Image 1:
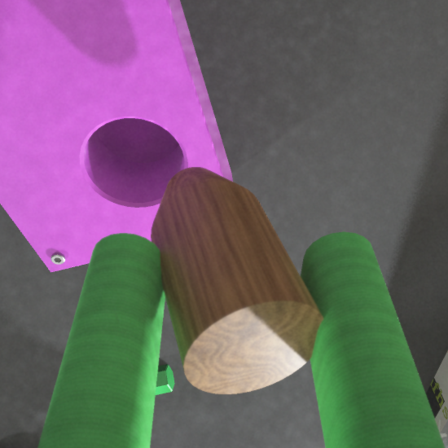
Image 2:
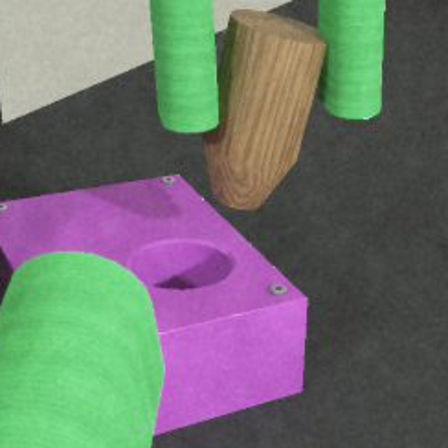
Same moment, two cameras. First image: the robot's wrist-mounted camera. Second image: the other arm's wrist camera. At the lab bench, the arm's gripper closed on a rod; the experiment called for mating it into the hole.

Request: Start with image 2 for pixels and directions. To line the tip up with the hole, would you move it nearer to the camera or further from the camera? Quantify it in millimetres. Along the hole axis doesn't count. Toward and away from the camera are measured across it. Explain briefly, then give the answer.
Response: Image 2: tip at (237, 199), hole at (181, 262)
Image 1: tip at (192, 189), hole at (134, 165)
Let g be the gap along the axis, d the offset away from image 2's camera, and s the offset to the right in image 2
s ≈ 14.4 mm
In image 2 it looks 16.6 mm out along the axis: 0.88 g + 0.48 d - 0.02 s = 16.6
In image 1 it looks 3.5 mm out along the axis: 0.55 g - 0.83 d - 0.05 s = 3.5
Solving: g = 16.1 mm, d = 5.6 mm
Final answer: 5.6 mm nearer
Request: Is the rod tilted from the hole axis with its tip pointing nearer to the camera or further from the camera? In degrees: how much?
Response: 2° nearer
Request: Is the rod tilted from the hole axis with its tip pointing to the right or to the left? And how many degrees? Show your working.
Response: Tip at (237, 199)
30 mm back along its center line: (263, 92)
If it were straight, that would be at (239, 89)
The difference has a component of 25.0 px to the right
At about 4.02 px/mm, that's 25.0 / 4.02 = 6.2 mm
Its tail end leans asin(6.2 / 30) = 12° that way, so its tip points to the left
Final answer: 12° left
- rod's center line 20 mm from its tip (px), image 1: (214, 245)
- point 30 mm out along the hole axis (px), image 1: (124, 241)
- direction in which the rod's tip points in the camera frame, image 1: [-0.27, -0.65, 0.71]
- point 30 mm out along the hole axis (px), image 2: (180, 157)
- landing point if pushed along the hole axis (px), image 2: (236, 253)
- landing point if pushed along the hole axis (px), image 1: (191, 153)
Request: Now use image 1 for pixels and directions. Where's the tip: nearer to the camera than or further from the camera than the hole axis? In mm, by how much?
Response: 5.0 mm nearer
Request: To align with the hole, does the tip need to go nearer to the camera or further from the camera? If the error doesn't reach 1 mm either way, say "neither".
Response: further
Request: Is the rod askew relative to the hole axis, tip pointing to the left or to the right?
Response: left
